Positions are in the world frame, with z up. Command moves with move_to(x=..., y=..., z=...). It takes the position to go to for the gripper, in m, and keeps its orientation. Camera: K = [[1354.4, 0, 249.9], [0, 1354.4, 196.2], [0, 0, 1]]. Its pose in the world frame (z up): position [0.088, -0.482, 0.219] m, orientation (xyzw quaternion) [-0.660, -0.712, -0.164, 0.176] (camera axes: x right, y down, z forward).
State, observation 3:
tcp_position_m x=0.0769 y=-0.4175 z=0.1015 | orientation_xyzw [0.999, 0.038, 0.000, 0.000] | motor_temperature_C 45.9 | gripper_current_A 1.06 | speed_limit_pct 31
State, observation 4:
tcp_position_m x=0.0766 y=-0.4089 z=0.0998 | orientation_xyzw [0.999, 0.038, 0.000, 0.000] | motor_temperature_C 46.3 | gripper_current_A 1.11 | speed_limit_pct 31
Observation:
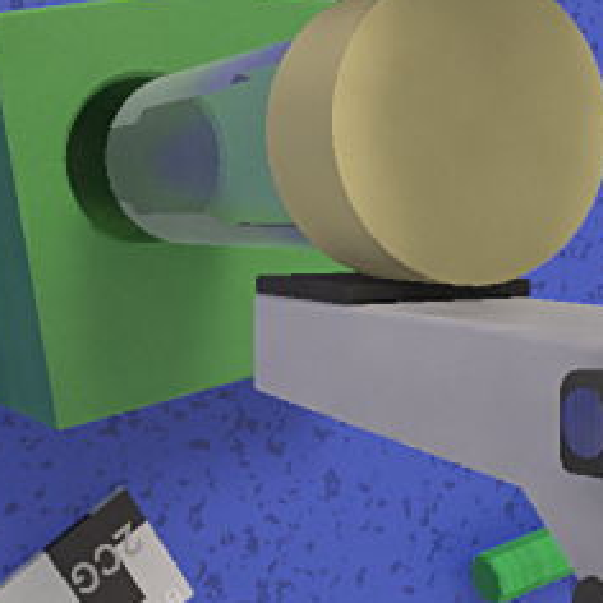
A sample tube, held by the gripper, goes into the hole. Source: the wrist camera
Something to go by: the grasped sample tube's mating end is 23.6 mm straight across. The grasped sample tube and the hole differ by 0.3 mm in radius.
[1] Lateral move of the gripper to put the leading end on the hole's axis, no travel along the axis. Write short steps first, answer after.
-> Now at x=0.0766 y=-0.4089 z=0.0998
Move by x=0.0001 y=-0.0016 z=0.0000
x: 0.0766 + 0.0001 = 0.0767
y: -0.4089 - 0.0016 = -0.4105
z: 0.0998 + 0.0000 = 0.0998
Answer: move_to(x=0.0767, y=-0.4105, z=0.0998)

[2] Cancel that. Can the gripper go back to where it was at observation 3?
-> move_to(x=0.0769, y=-0.4175, z=0.1015)
